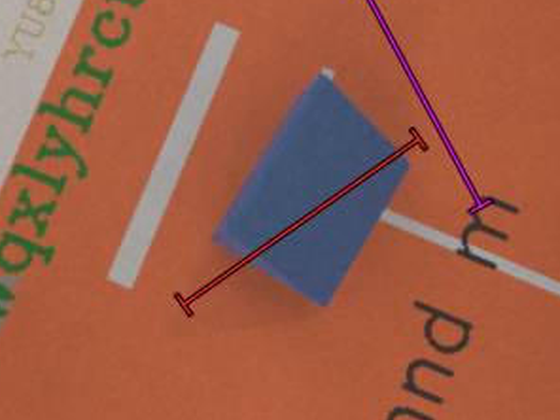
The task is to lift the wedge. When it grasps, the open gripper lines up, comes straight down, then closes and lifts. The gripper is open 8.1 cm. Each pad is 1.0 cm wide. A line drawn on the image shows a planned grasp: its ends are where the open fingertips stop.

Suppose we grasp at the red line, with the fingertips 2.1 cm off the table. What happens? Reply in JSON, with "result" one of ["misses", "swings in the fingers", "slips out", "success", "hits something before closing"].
{"result": "slips out"}
